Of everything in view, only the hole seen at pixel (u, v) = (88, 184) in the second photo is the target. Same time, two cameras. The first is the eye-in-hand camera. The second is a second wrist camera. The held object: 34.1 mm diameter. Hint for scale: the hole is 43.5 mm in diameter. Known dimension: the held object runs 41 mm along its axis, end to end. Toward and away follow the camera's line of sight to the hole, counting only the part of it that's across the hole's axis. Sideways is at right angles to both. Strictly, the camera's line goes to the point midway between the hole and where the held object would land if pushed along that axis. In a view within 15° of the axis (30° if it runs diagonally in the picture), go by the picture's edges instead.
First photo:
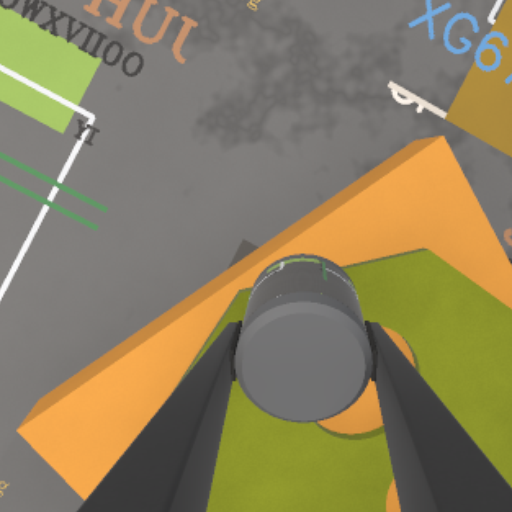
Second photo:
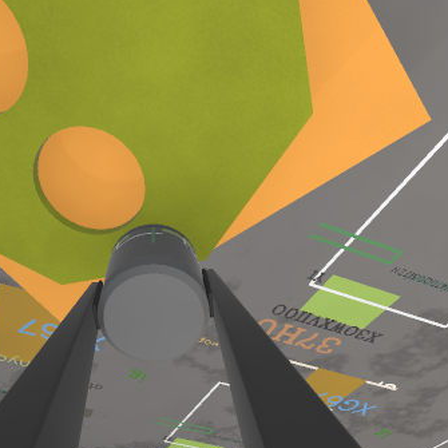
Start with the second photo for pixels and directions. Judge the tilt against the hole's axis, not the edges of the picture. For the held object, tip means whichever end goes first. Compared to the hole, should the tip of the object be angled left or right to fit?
Right.

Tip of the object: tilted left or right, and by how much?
Left by 4°

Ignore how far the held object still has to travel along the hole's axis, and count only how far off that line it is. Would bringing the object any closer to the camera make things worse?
No

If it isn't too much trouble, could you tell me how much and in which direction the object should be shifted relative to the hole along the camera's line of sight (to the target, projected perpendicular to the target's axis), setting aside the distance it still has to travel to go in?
15.1 mm toward the camera

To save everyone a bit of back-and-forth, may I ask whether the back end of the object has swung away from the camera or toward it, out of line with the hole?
Toward
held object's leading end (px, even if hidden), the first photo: (303, 303)
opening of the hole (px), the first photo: (362, 383)
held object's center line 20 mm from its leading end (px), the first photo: (303, 330)
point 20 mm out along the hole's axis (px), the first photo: (381, 407)
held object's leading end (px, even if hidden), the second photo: (153, 263)
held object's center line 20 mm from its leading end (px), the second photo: (153, 286)
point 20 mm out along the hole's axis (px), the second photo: (70, 207)
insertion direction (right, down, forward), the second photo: [0.17, -0.53, 0.83]
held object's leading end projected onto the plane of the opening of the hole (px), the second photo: (156, 254)
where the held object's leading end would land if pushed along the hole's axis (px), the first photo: (299, 298)

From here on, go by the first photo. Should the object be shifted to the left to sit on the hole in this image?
No
